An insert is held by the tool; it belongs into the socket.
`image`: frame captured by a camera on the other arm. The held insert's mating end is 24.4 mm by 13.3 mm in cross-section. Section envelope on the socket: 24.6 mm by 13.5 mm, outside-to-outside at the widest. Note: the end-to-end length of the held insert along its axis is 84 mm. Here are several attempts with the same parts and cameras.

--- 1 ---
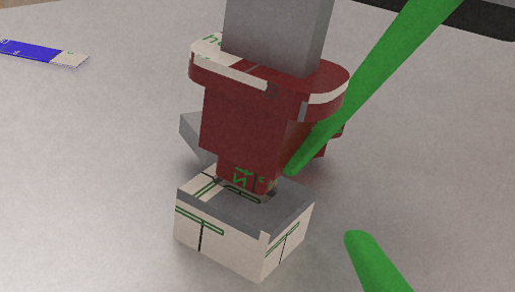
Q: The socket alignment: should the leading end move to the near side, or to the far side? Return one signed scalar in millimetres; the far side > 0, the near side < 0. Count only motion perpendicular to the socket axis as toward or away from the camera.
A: 0.0

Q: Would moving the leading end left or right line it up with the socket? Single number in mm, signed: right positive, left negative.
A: 0.0
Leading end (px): (245, 179)
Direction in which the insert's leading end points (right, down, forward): [-0.05, 0.75, 0.65]

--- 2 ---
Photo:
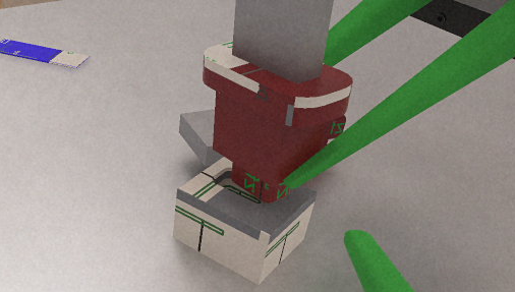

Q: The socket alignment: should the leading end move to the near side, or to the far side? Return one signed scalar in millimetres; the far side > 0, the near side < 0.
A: 1.6

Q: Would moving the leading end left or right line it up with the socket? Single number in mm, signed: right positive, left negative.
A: -6.3
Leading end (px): (259, 187)
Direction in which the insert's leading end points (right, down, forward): [0.01, 0.79, 0.62]

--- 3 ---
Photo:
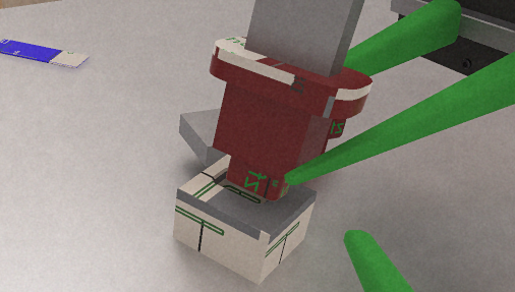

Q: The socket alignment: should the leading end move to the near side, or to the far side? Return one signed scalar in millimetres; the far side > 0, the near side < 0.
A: 4.1

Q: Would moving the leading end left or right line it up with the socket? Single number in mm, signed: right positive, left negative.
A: -4.7
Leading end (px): (255, 186)
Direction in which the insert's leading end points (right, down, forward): [-0.15, 0.82, 0.55]

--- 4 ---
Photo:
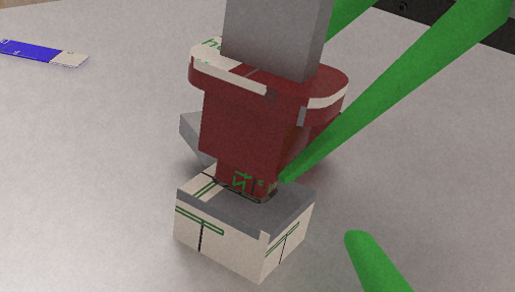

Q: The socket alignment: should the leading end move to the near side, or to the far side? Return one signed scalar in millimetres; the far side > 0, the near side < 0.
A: 0.1

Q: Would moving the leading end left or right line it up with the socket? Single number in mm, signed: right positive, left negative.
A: 0.1
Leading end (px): (244, 183)
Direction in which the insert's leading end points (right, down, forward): [-0.05, 0.75, 0.66]

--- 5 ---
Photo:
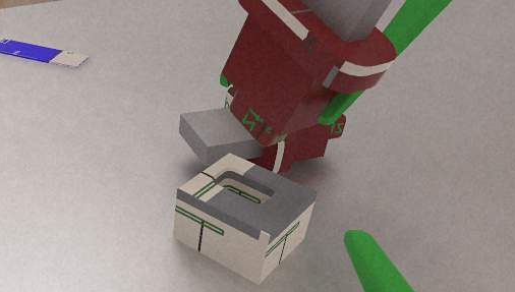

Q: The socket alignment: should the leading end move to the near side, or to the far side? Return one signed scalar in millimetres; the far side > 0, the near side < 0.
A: -6.0
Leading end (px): (255, 124)
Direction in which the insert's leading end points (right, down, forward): [-0.28, 0.57, 0.77]

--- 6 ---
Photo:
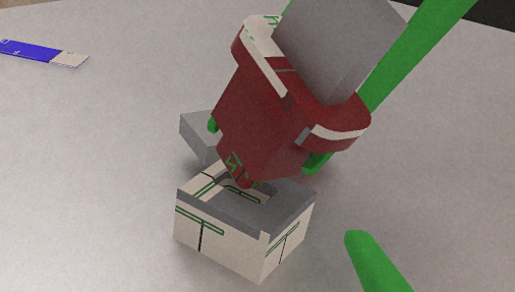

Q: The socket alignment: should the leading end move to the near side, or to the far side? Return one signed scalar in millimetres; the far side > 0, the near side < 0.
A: -1.9

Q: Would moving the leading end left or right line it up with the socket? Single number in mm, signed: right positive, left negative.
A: 3.8
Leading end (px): (238, 166)
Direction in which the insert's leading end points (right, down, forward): [-0.34, 0.54, 0.77]

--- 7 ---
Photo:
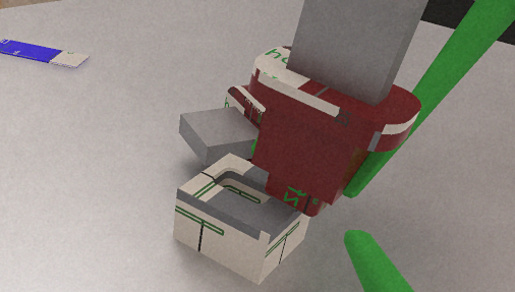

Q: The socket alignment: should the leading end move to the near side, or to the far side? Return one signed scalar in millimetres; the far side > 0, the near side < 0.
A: 3.8

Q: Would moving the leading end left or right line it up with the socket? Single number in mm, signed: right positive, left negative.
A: -21.3
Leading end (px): (294, 198)
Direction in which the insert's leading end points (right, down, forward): [-0.10, 0.72, 0.69]
